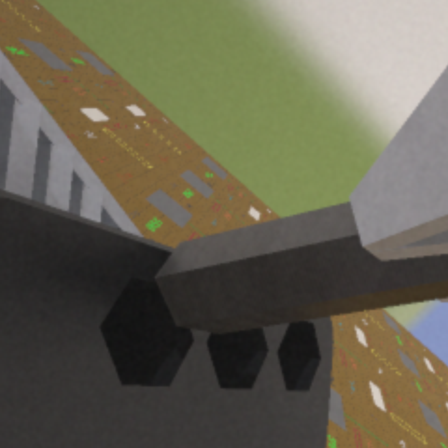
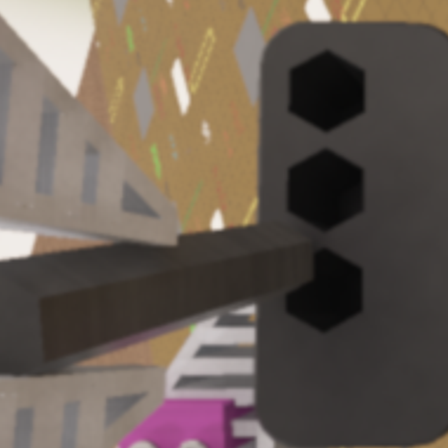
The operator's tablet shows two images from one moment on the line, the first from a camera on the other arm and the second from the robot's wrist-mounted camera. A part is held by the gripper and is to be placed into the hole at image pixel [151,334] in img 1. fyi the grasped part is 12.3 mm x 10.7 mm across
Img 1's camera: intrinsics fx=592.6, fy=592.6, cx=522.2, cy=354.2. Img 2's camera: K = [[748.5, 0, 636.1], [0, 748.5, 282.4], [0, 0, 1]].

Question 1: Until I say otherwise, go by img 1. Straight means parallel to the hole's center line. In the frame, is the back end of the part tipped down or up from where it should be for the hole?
up
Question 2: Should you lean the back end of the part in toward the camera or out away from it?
away
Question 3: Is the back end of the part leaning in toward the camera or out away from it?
toward
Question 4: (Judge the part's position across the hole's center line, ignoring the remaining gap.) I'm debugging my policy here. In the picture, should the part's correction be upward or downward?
Downward
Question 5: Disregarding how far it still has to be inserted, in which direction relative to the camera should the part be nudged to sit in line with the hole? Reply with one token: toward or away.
toward
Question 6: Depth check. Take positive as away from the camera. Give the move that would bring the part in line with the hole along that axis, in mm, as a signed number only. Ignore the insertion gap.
-6
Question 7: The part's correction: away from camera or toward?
Toward the camera.
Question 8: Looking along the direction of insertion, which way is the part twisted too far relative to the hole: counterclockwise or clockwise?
clockwise
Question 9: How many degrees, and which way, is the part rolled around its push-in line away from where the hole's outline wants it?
3° clockwise.
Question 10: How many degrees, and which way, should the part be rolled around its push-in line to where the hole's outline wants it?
3° counterclockwise.
